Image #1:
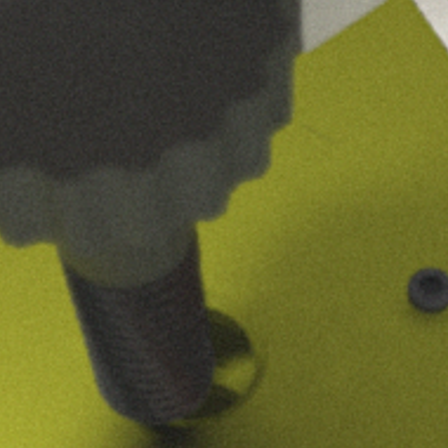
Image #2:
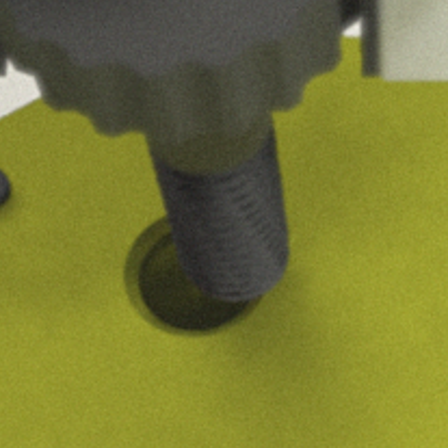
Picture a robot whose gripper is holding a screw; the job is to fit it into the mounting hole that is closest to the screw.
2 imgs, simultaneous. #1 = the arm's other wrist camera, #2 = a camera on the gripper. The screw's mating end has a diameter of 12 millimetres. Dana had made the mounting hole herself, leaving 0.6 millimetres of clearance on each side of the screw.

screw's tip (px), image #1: (155,373)
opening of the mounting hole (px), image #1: (188,355)
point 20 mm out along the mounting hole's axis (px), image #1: (170,242)
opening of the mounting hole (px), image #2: (196,271)
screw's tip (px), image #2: (235,254)
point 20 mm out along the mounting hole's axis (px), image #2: (169,169)
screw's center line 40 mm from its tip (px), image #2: (184,8)
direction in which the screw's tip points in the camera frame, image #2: [0.00, 0.35, 0.94]
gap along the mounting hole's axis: 2.4 mm
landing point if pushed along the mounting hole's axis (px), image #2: (237,265)
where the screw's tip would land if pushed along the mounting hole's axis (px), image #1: (157,385)
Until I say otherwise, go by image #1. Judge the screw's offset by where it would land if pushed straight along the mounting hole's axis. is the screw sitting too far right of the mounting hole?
no
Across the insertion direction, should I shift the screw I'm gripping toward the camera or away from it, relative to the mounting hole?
I should shift it away from the camera.
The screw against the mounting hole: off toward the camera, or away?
toward the camera
